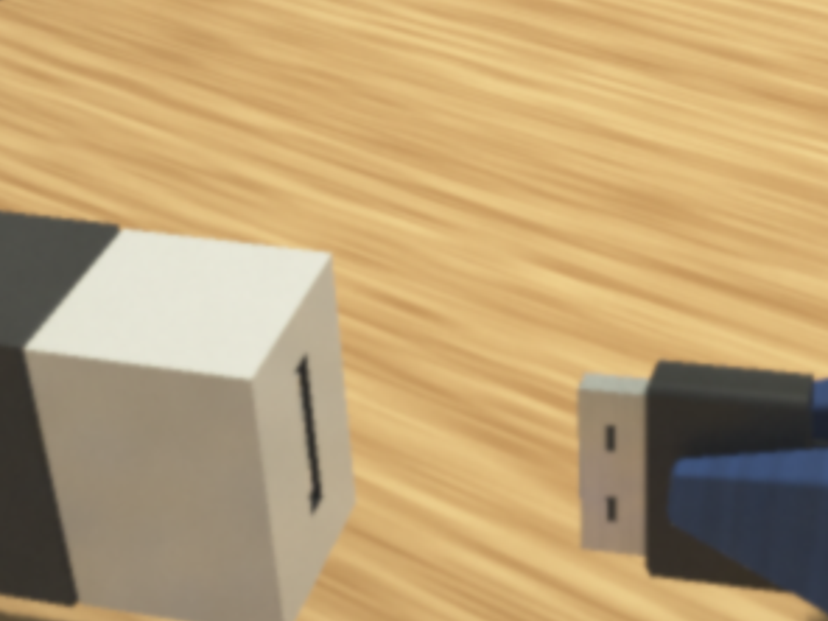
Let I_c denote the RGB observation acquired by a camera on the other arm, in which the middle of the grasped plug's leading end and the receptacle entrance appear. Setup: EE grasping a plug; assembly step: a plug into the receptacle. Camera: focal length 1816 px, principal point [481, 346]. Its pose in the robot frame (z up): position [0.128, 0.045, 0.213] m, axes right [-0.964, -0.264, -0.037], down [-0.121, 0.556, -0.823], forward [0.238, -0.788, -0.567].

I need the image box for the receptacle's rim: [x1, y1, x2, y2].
[294, 351, 322, 517]

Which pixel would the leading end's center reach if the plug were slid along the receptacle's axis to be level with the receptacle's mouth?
[312, 424]

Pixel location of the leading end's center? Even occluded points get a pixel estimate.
[582, 462]

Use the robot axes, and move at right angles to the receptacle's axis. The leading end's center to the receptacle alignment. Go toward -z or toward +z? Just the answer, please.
-z

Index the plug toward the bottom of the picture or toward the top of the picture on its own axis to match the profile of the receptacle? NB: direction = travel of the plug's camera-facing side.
Down

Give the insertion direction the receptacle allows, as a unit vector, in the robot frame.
[1.00, 0.00, 0.00]

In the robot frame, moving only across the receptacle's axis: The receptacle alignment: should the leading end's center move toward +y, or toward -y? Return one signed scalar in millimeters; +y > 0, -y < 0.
1.7

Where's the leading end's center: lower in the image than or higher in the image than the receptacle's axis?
Higher

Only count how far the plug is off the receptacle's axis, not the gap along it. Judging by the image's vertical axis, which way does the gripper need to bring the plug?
Down

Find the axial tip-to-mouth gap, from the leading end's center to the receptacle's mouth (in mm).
39.6 mm

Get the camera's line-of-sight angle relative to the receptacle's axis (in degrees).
71°

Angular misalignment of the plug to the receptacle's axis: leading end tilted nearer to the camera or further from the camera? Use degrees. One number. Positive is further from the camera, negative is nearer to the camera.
1

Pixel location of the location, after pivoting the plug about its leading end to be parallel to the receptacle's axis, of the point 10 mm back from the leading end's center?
[653, 472]

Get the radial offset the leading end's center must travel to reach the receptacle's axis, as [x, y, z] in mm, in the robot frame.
[0.0, 1.7, -0.9]

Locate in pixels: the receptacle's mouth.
[309, 436]

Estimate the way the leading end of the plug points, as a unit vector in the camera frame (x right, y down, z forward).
[-0.96, -0.09, 0.26]

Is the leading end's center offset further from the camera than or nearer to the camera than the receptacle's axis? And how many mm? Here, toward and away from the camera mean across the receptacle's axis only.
Further, 0.7 mm
